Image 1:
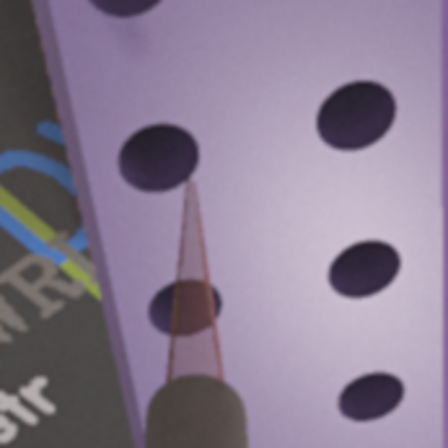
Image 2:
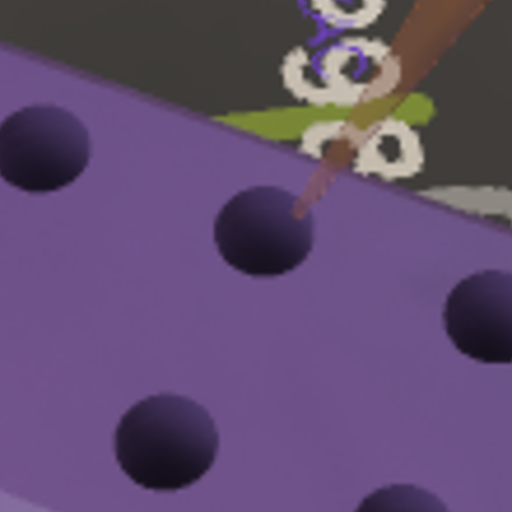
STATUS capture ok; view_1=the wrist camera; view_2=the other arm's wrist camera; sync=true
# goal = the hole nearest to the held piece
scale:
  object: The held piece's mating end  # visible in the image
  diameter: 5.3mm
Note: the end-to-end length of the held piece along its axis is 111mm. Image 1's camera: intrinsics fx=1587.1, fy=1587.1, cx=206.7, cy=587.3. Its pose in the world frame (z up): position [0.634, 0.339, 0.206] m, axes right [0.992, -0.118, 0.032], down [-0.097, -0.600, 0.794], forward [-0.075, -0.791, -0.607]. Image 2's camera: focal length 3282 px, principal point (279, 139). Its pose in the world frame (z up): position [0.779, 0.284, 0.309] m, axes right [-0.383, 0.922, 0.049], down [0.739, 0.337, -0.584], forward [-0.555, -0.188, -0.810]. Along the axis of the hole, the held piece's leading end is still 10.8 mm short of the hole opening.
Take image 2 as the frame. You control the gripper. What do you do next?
Swing the held piece's back end 18 deg left, pivoting on its tip. Move the held piece 3 mm left and 4 mm away from the camera. Then push it straight in.
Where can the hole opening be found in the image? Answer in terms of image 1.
(158, 158)
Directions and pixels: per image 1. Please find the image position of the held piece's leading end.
(191, 184)
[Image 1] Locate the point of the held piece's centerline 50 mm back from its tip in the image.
(196, 425)
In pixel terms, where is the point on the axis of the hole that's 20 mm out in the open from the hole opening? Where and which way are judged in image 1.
(190, 276)
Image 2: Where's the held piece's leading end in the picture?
(296, 214)
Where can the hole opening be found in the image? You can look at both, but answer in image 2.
(264, 231)
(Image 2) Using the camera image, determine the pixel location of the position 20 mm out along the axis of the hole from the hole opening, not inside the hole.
(261, 127)
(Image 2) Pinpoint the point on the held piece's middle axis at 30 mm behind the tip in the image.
(413, 53)
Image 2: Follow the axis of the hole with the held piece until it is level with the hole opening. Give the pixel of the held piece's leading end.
(297, 268)
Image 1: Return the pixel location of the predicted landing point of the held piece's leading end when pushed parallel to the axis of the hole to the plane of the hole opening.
(173, 123)
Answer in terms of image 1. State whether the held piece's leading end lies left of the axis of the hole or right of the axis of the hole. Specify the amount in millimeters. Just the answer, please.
Right, 3 mm
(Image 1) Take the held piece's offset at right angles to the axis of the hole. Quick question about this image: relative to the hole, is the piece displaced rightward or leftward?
It's displaced rightward.
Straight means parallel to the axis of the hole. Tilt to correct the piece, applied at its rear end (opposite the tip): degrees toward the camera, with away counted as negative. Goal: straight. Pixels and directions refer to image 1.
-17°
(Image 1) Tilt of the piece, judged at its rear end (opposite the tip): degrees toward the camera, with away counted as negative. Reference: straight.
17°
